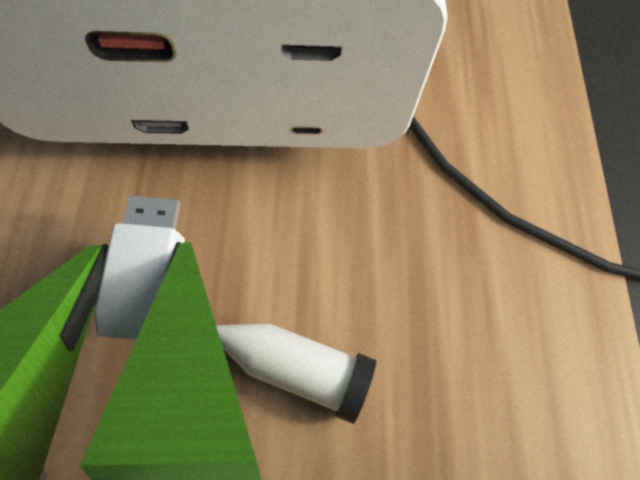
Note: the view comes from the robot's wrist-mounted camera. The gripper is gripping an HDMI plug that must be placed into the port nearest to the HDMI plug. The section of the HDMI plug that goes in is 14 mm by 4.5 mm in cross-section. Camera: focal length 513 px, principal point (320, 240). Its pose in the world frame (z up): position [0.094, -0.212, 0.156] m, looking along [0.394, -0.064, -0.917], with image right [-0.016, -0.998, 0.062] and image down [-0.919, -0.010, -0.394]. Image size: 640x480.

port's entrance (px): (161, 127)
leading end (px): (156, 200)
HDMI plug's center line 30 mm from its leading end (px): (135, 305)
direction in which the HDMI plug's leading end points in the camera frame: [0.11, -0.96, 0.26]
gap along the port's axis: 22.3 mm
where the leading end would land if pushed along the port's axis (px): (164, 133)
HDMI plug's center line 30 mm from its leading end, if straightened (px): (143, 302)

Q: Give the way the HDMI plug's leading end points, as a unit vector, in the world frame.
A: [0.98, -0.11, 0.15]

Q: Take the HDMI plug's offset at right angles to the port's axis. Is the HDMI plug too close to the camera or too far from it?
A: Too far

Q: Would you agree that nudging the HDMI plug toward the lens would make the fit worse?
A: No

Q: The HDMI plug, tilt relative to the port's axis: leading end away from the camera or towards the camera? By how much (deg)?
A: towards, 10°

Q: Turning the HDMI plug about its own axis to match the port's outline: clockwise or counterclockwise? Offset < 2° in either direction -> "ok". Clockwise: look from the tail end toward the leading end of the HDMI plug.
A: clockwise

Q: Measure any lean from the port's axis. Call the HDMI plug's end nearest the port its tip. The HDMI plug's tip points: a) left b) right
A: b

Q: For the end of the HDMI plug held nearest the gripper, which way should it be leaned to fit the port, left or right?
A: right
